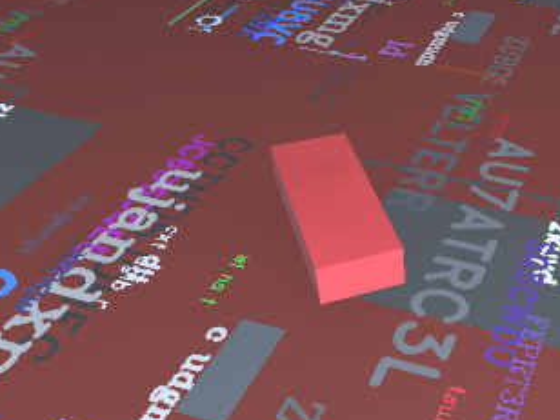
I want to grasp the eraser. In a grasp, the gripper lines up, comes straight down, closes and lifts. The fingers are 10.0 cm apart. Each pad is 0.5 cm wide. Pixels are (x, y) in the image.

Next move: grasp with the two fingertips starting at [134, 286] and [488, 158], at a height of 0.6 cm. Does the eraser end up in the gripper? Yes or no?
Yes
